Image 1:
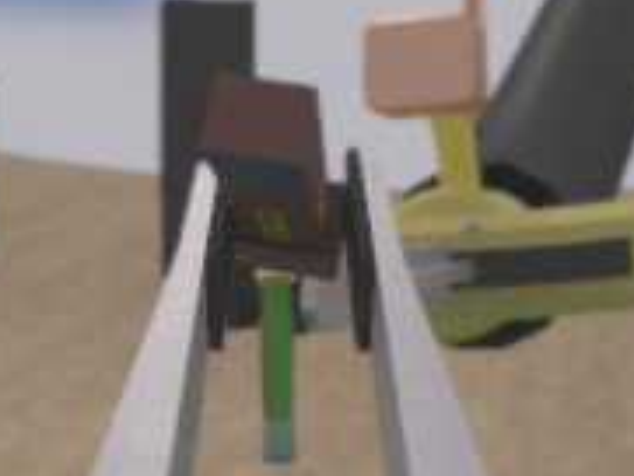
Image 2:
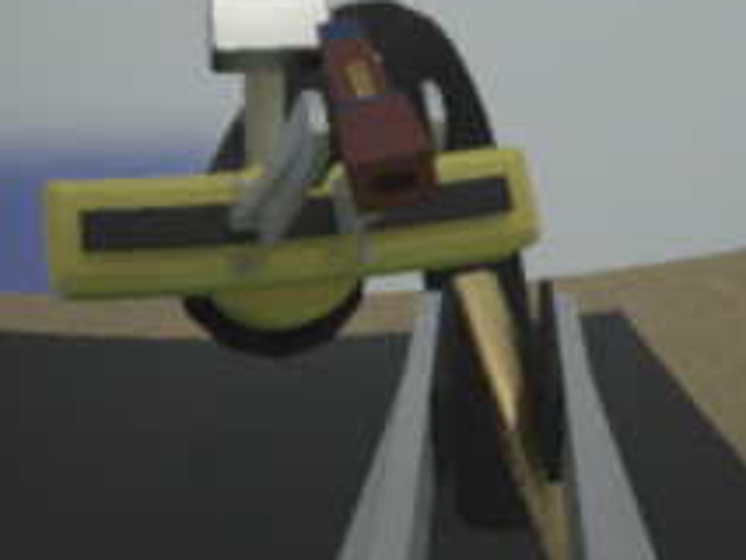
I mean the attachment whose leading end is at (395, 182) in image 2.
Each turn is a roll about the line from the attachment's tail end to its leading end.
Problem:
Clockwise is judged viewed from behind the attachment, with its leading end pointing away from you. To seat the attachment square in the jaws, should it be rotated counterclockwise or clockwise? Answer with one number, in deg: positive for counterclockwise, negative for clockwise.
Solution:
+11
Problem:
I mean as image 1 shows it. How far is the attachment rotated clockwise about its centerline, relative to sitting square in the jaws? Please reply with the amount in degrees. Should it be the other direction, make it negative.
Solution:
+11
